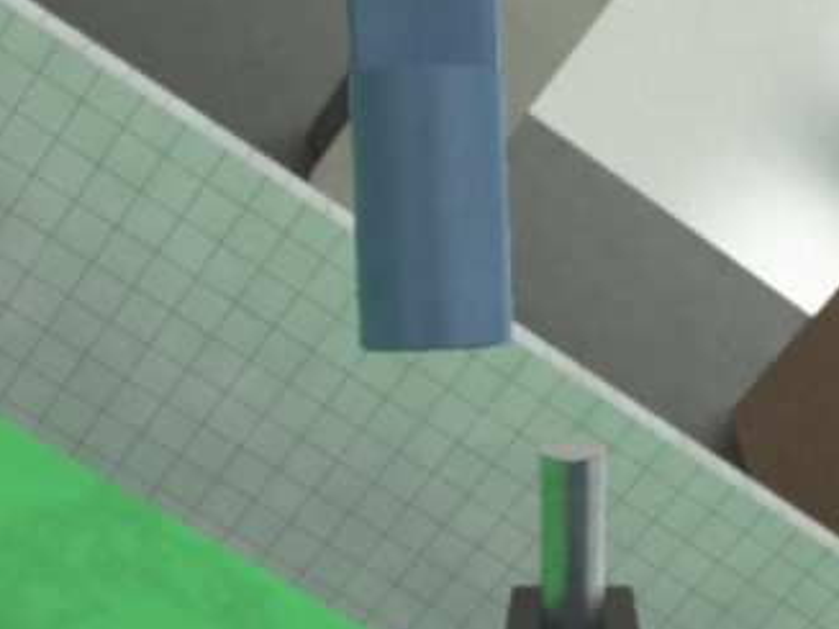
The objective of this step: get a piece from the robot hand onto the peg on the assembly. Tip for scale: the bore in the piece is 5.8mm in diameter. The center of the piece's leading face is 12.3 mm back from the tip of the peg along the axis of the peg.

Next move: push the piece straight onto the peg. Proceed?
Not yet. Tilt the piece's back end 14° toward the viewer, pivoting on its leading end. Shift the piece 10.3 mm to the right and 11.0 mm away from the viewer. Then push it straight on.
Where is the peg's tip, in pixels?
(572, 447)
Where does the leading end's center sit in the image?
(436, 346)
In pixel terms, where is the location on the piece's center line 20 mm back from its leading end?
(425, 69)
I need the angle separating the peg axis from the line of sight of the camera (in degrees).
69°
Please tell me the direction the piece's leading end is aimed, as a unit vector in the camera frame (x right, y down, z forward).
[0.04, 1.00, 0.00]
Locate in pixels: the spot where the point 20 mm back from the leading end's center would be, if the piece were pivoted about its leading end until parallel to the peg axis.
(429, 68)
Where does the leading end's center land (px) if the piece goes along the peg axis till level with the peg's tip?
(440, 504)
